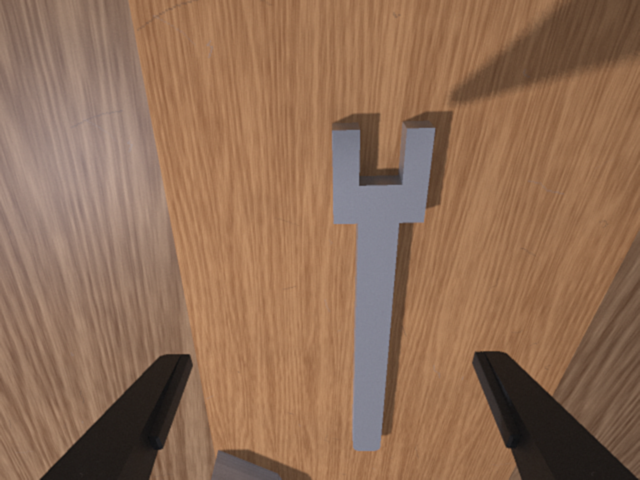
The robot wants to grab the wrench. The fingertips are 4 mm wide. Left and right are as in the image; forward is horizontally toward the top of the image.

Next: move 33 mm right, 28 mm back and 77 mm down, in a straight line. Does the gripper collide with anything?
No

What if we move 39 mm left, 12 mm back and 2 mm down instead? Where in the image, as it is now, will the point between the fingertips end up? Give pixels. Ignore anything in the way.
[188, 380]

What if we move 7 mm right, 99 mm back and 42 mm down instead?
[342, 434]
